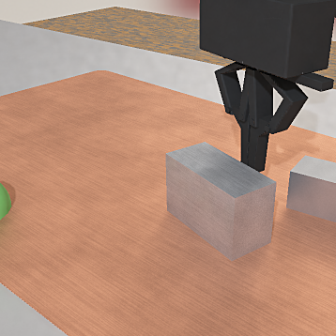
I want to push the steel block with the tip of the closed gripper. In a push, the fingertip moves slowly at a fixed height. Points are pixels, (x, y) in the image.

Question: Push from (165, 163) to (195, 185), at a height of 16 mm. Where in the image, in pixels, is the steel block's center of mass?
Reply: (217, 197)

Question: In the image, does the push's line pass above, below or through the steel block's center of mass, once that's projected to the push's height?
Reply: Through it

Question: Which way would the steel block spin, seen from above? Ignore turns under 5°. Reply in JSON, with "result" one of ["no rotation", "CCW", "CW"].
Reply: {"result": "no rotation"}
